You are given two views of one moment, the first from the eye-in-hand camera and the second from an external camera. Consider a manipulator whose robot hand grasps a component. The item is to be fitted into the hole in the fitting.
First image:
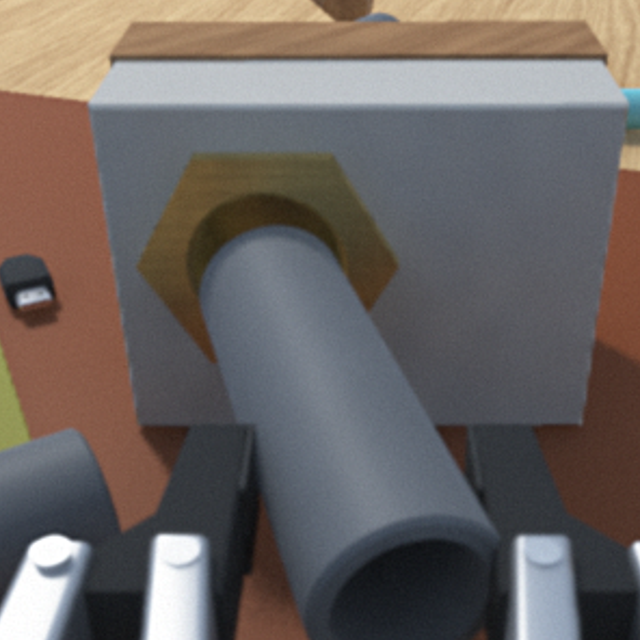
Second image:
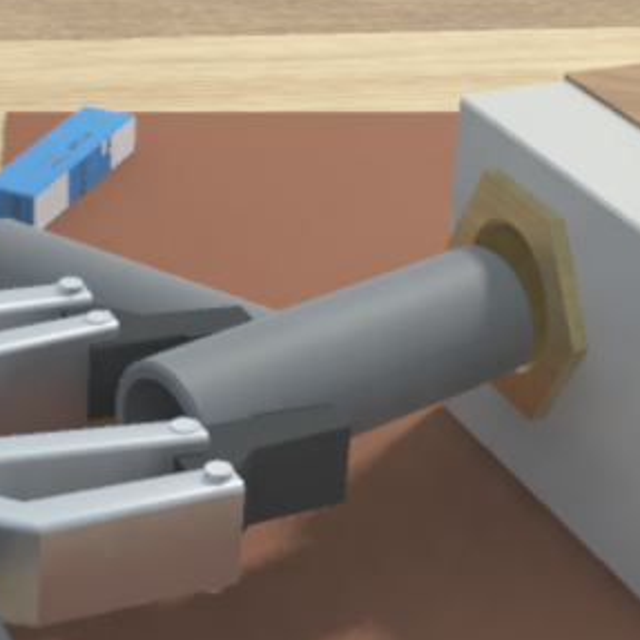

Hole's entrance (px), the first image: [267, 267]
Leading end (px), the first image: [271, 291]
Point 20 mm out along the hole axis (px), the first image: [258, 321]
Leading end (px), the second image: [483, 311]
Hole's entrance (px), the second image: [506, 295]
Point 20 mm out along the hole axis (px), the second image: [417, 311]
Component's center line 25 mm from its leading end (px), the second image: [391, 346]
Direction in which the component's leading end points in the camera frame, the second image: [0.79, -0.23, 0.57]
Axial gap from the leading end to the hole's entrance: 5.8 mm
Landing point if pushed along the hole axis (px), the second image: [508, 306]
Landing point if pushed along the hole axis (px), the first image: [273, 276]
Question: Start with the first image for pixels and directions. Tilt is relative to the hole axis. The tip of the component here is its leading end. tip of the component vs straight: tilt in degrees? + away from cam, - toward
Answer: +3.3°
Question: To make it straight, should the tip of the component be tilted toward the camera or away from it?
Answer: The tip should be tilted 3.3° toward the camera.
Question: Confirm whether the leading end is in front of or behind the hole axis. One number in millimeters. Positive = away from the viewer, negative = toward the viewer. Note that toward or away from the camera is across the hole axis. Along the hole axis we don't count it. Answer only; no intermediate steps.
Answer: 1.7
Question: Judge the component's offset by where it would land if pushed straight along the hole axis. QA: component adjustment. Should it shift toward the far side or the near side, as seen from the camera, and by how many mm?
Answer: Near side, 1.7 mm
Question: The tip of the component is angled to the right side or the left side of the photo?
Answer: It is angled to the left side.
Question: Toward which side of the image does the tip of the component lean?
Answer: Left
